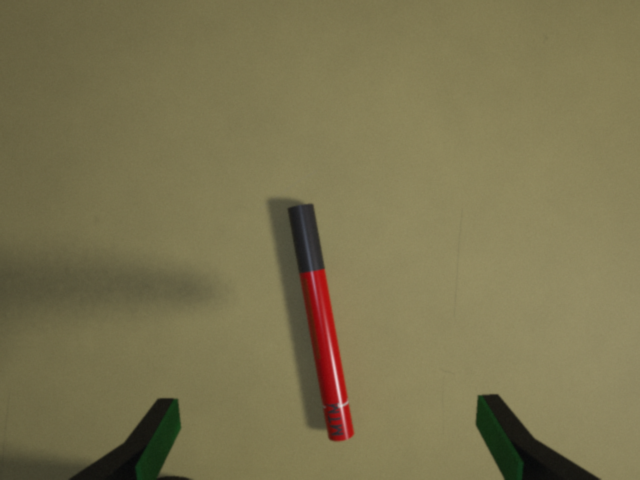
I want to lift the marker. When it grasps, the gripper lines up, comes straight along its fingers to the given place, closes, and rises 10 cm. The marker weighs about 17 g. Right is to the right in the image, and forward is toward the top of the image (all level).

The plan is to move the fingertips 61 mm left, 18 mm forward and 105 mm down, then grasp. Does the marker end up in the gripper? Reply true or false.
false

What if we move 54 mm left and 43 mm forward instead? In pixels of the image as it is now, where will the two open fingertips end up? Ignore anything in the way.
(37, 296) and (328, 291)

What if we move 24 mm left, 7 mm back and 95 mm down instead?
(194, 364) and (378, 362)

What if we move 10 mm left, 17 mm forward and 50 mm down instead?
(193, 338) and (417, 335)
